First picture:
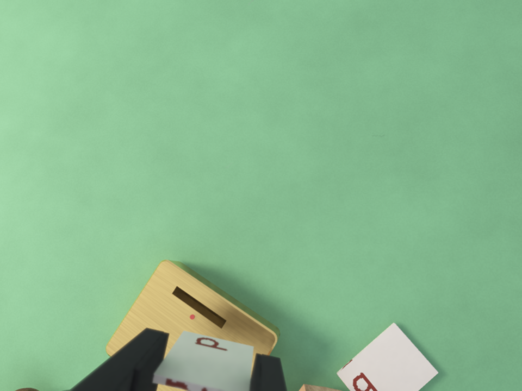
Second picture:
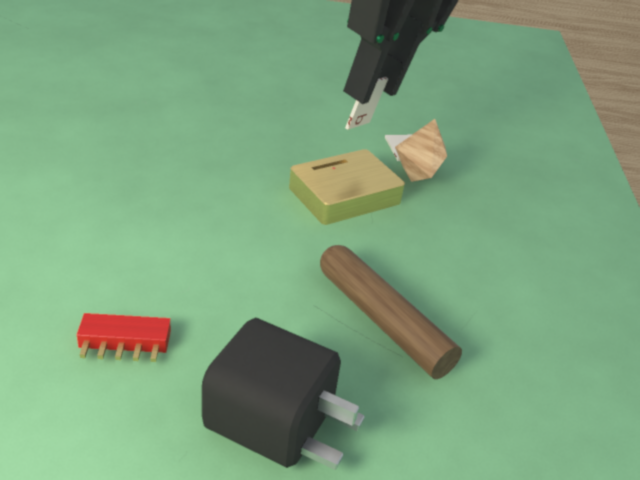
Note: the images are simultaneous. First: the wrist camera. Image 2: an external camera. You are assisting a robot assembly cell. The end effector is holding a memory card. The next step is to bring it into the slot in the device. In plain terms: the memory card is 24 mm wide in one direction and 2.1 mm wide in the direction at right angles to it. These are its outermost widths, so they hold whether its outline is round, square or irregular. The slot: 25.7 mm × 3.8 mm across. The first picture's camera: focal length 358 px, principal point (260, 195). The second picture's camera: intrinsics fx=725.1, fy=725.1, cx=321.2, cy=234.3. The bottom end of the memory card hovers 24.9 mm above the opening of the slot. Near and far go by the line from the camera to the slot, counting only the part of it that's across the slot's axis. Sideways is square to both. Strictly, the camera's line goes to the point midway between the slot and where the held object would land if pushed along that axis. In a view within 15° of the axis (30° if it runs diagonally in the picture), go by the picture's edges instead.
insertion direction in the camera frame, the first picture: [0.13, 0.23, 0.96]
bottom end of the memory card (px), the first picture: (217, 341)
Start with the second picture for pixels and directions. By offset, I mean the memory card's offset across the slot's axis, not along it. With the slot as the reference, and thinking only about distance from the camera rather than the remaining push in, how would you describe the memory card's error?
Further from the camera than the target
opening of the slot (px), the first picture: (198, 306)
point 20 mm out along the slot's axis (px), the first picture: (181, 311)
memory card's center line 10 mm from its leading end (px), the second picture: (363, 111)
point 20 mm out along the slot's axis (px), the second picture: (333, 137)
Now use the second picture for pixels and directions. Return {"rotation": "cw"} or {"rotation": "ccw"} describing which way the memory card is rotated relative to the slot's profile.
{"rotation": "ccw"}
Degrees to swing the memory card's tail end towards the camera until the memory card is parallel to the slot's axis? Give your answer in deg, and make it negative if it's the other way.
2
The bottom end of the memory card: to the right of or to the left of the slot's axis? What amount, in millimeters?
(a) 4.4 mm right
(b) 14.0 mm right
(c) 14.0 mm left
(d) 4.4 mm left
b
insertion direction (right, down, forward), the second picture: [-0.10, 0.79, 0.61]
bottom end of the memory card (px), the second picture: (357, 125)
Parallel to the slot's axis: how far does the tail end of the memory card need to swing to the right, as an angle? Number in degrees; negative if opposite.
-13
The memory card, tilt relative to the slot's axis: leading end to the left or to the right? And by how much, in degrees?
left, 13°
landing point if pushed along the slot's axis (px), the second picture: (352, 159)
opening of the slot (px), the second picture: (329, 164)
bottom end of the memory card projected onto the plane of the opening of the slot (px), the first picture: (233, 331)
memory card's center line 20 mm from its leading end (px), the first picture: (208, 367)
